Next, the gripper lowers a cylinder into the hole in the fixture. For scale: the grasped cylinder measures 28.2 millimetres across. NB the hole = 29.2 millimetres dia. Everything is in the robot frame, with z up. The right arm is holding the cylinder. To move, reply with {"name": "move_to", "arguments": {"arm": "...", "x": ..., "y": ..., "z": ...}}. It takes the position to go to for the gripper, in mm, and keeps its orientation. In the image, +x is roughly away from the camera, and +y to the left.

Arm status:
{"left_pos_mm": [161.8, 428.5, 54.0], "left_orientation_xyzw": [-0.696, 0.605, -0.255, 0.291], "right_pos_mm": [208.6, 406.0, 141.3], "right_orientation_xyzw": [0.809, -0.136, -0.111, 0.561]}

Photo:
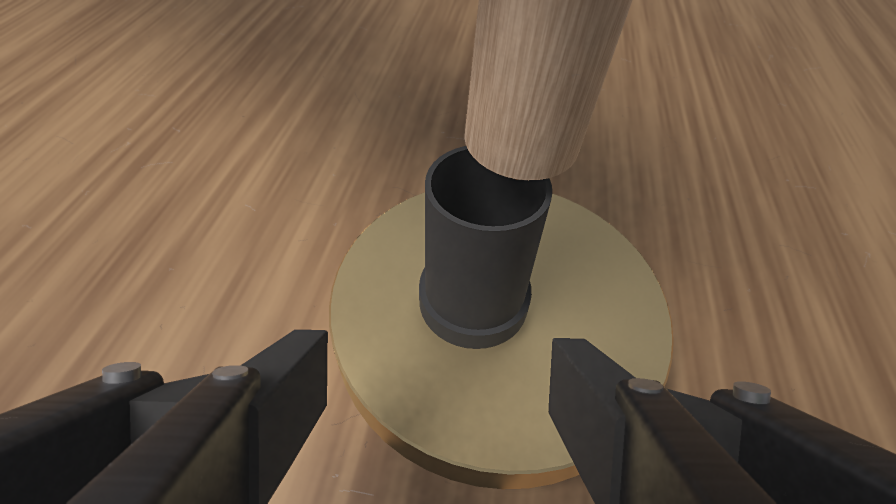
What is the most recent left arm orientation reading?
[-0.696, 0.605, -0.255, 0.291]
